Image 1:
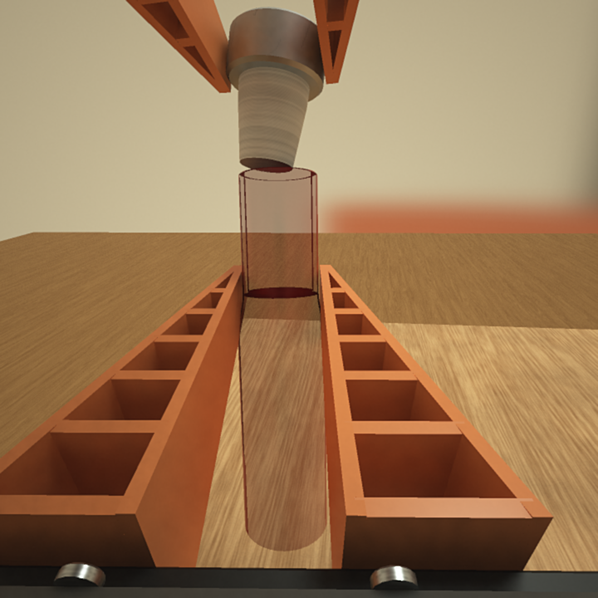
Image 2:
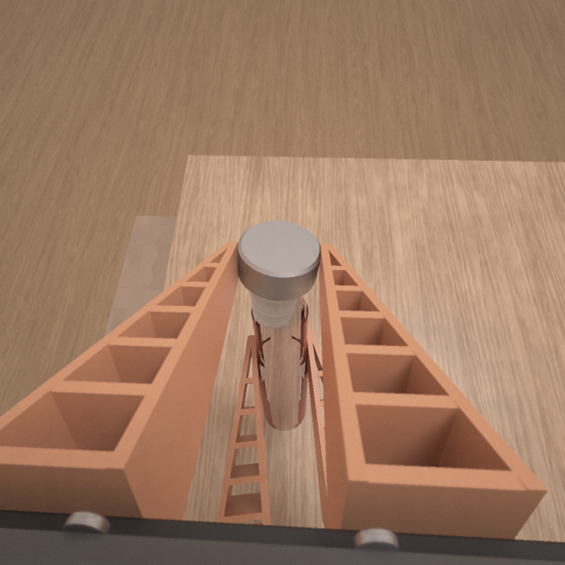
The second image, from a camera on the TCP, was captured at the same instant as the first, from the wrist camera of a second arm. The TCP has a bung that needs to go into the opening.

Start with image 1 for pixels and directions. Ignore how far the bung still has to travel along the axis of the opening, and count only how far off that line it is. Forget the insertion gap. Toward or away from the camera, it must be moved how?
Away from the camera
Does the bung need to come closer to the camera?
No.
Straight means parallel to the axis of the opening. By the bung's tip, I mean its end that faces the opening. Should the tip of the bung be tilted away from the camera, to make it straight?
Yes
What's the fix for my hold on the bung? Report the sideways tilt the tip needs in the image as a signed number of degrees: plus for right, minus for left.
8°
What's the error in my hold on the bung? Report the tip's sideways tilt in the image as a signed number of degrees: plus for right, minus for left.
-8°
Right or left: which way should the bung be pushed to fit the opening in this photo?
It should be pushed to the right.
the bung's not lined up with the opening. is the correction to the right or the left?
to the right
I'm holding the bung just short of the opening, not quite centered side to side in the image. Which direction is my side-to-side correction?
Rightward.
